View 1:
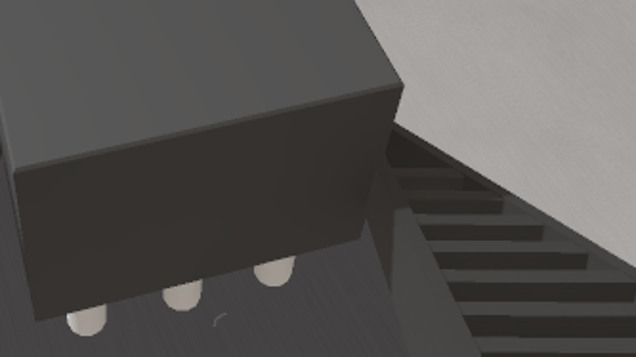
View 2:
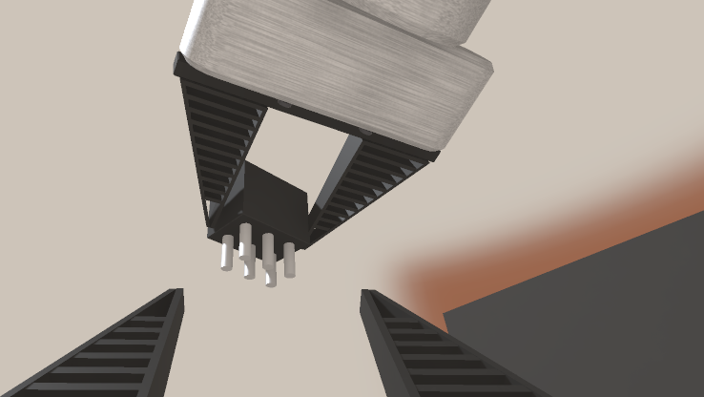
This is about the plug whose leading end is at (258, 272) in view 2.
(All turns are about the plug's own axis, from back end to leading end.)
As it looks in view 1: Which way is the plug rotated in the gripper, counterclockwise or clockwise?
counterclockwise
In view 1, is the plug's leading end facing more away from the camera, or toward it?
away
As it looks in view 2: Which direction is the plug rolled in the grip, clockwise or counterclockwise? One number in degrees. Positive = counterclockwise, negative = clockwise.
-15.6
